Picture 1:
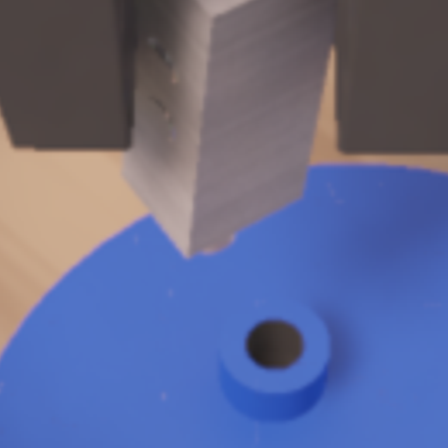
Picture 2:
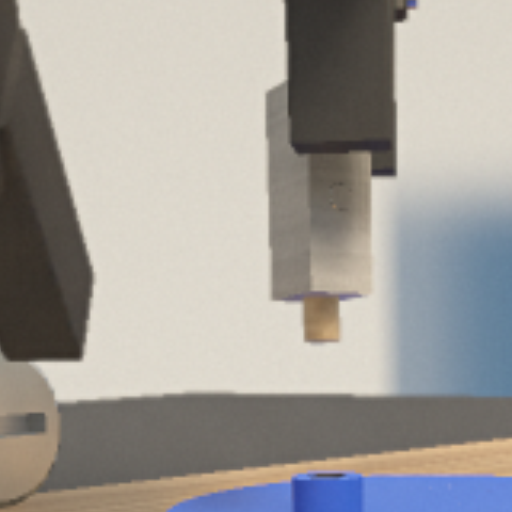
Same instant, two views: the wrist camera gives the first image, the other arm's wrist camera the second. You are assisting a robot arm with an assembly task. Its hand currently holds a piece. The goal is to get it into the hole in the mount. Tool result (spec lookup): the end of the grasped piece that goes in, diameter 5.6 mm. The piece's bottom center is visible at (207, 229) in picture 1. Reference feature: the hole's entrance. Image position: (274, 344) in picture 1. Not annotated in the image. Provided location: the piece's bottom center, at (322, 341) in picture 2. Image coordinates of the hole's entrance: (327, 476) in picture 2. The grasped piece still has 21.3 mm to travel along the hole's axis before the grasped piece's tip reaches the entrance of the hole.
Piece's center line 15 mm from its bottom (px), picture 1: (219, 126)
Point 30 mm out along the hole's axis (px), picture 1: (284, 171)
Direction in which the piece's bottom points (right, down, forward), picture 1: [-0.09, 0.44, 0.89]
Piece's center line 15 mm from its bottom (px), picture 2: (319, 239)
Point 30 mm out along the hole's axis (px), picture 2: (323, 285)
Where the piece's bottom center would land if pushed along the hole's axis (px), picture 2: (324, 481)
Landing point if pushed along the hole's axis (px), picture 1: (208, 346)

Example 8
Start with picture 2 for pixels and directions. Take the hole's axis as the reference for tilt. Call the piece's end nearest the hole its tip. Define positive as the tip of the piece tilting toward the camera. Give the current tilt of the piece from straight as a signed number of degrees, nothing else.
4

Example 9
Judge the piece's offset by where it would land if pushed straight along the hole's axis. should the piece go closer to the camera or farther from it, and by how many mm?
farther from the camera, 6.9 mm

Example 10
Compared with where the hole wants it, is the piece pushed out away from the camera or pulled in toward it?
Pulled in
